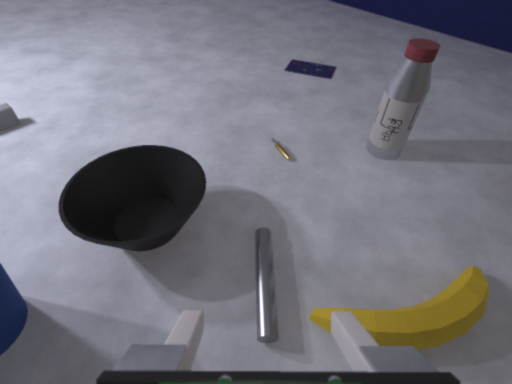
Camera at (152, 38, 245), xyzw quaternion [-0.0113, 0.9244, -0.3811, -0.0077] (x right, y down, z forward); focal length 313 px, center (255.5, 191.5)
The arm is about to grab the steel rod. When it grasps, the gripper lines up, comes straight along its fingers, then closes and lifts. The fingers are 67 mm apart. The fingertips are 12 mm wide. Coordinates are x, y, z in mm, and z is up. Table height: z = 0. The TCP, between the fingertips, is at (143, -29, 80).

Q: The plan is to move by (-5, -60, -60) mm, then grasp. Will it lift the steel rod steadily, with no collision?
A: No
